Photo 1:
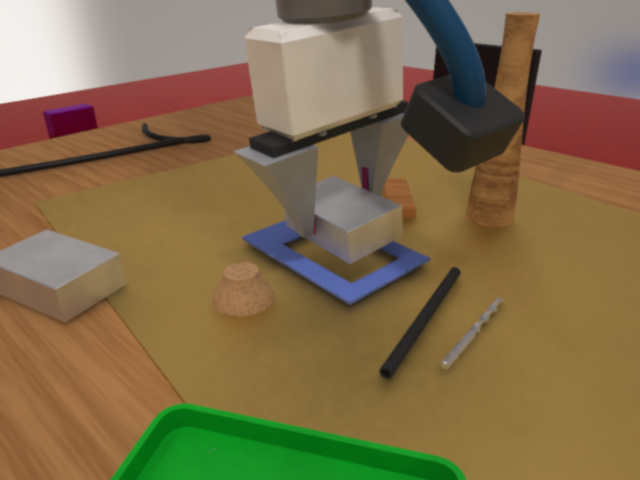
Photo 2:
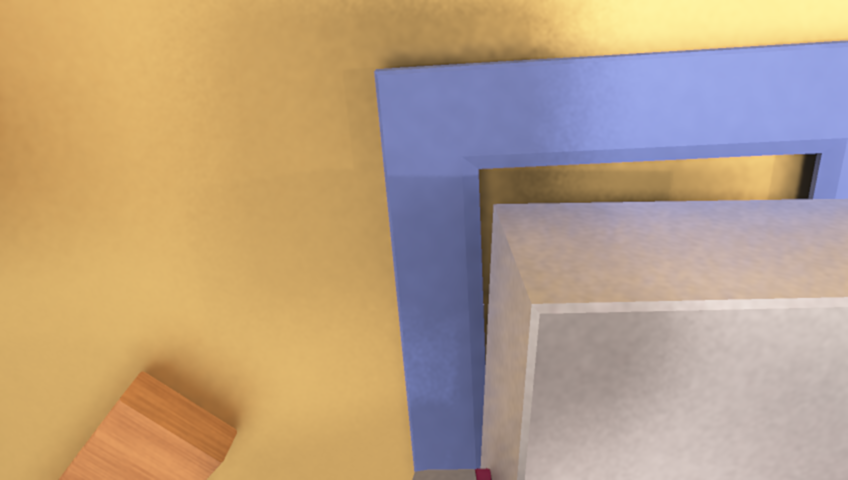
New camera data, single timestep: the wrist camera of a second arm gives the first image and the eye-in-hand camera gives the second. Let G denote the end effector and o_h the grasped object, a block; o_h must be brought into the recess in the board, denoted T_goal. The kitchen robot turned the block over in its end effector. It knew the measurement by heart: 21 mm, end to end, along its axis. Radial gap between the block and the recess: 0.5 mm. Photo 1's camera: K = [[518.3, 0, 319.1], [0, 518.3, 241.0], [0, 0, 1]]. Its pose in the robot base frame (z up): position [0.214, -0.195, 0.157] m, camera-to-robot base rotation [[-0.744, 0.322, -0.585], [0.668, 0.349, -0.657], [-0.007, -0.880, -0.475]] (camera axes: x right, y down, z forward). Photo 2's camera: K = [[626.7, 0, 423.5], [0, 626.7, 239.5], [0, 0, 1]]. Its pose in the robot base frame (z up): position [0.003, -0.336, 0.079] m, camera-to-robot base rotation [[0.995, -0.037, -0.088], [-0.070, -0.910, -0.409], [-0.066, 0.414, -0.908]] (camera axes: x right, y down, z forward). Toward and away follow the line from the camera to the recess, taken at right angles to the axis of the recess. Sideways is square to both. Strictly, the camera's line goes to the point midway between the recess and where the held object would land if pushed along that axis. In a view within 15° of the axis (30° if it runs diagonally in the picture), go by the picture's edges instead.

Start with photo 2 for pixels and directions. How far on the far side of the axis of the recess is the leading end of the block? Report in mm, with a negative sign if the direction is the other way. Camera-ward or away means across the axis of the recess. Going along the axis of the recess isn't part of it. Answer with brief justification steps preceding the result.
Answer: Photo 2: leading end at (642, 426), recess at (631, 372)
Photo 1: leading end at (342, 231), recess at (339, 249)
Let g be the gap along the axis, d the offset away from photo 2's camera, and s the offset to the right in photo 2
s ≈ -1.2 mm
In photo 2 it looks 6.5 mm out along the axis: 0.62 g + 0.78 d + 0.01 s = 6.5
In photo 1 it looks 1.4 mm across the axis (right is positive): -0.9 d - 0.44 s = 1.4
Solving: g = 11.7 mm, d = -1.0 mm
So: -1.0
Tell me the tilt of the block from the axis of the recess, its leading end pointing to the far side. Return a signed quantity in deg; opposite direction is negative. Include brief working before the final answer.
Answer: If it were straight, the block would be seen about 43° from end-on
It's seen about 46° from end-on
Its rear end leans 46 - 43 = 3° to the far side, so its leading end points to the near side
So: -3
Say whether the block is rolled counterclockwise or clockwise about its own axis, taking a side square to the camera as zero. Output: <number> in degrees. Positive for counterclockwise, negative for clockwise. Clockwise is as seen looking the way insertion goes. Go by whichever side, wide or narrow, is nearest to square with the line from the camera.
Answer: -29
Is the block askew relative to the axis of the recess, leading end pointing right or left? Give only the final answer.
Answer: left
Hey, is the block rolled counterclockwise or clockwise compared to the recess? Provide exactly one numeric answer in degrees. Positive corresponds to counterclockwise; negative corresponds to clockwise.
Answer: -4
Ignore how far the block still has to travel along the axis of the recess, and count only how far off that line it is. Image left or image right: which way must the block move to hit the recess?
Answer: Image right
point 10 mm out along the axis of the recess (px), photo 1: (339, 234)
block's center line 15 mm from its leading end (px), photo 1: (340, 209)
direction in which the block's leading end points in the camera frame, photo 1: [0.10, 0.85, 0.52]
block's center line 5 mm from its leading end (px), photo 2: (657, 456)
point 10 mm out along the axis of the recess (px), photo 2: (650, 420)
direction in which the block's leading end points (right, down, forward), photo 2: [-0.04, -0.42, 0.91]
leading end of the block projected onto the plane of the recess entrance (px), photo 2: (621, 369)
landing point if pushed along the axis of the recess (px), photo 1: (342, 248)
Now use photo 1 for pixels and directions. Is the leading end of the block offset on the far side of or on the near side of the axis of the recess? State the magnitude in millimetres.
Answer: 0.6 mm to the far side
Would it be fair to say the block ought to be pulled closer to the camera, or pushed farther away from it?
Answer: pulled
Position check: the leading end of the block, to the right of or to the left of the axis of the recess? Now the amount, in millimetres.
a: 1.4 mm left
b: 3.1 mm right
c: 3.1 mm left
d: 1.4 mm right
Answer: d
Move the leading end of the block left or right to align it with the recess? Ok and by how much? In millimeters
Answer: 1.4 mm left
